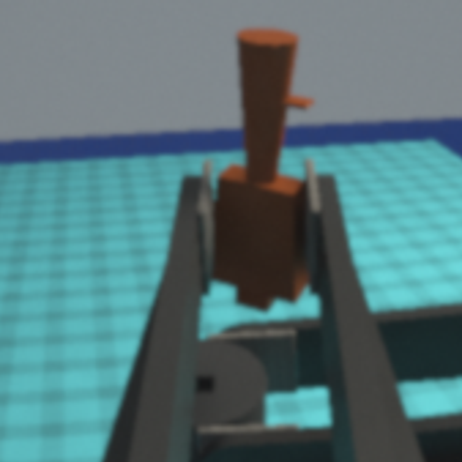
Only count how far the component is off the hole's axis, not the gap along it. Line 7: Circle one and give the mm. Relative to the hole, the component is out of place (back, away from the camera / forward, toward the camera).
Back, away from the camera, 9.5 mm
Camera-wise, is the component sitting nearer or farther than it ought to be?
farther
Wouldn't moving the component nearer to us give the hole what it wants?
Yes
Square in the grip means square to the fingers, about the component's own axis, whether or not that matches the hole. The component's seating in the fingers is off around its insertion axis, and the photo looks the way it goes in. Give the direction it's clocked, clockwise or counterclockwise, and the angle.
clockwise, 24.2°
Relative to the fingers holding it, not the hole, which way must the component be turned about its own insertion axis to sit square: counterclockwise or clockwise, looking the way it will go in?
Counterclockwise
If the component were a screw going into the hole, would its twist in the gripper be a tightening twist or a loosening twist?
It would be a tightening twist of 24.2 degrees.
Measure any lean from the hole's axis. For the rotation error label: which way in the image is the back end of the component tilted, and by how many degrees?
Right, 2.8°
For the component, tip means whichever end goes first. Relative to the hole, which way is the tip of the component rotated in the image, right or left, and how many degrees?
Left, 2.8 degrees
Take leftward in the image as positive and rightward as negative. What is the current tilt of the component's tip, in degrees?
2.8°
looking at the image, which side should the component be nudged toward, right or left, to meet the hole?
left
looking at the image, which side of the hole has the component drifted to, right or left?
right
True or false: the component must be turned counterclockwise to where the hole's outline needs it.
True
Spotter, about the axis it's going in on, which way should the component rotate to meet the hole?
Counterclockwise
